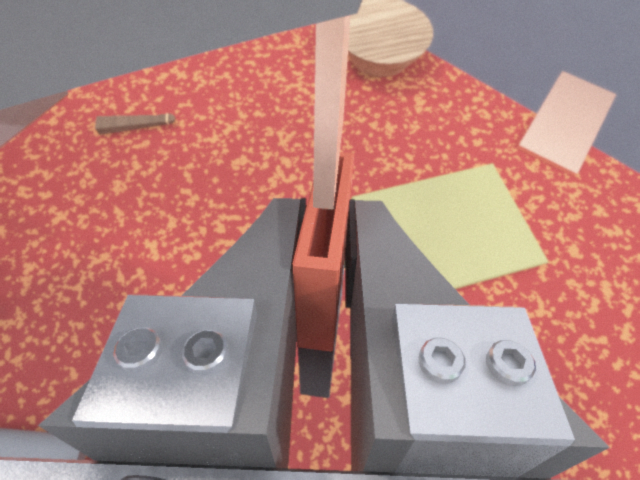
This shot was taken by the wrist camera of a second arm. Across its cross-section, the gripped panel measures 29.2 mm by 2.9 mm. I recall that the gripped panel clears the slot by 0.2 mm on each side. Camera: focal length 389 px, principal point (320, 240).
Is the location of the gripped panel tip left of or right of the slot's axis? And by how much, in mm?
Right, 0.1 mm

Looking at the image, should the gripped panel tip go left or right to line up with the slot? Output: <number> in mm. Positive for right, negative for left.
-0.1

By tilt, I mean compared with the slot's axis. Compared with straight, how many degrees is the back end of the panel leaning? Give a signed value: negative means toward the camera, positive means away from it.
+3.8°

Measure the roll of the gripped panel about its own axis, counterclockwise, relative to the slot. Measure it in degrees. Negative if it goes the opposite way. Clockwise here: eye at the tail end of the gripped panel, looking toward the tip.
2.3

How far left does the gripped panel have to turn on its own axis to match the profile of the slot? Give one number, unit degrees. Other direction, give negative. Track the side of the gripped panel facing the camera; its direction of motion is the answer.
2.3

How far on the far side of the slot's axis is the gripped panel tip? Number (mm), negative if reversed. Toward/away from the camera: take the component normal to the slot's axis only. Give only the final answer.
-0.1
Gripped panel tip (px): (330, 158)
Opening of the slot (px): (328, 199)
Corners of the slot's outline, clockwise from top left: (328, 155), (344, 156), (327, 258), (306, 255)
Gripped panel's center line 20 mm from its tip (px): (336, 28)
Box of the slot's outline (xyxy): [306, 155, 344, 258]
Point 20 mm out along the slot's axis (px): (332, 95)
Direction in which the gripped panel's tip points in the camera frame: [-0.03, 0.75, 0.66]
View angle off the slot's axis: 51.0°
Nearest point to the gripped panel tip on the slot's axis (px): (329, 157)
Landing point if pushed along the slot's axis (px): (328, 199)
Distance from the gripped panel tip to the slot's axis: 0.2 mm
